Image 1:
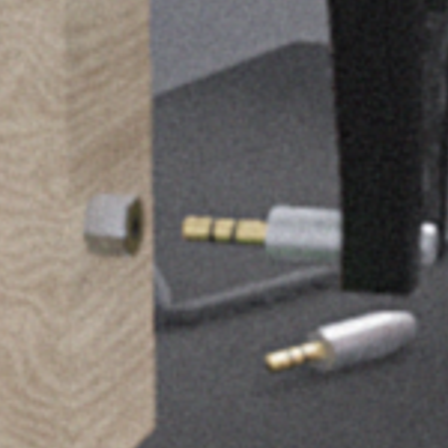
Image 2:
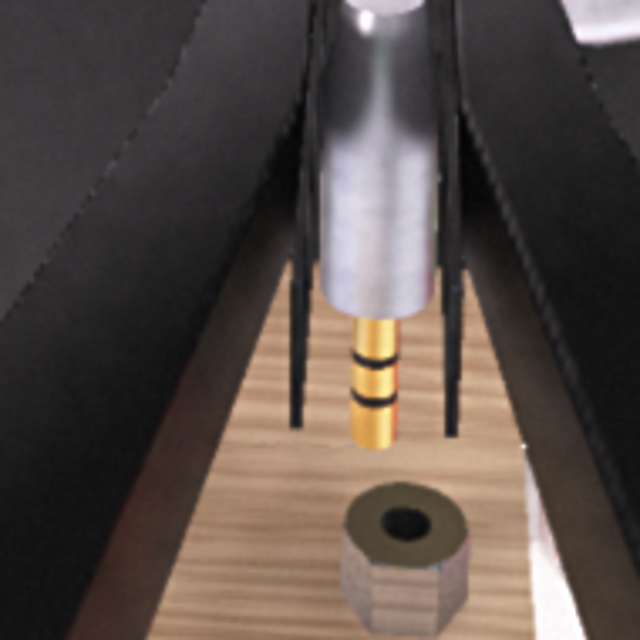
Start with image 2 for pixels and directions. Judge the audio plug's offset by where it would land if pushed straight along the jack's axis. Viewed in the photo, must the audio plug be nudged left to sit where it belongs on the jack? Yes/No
No
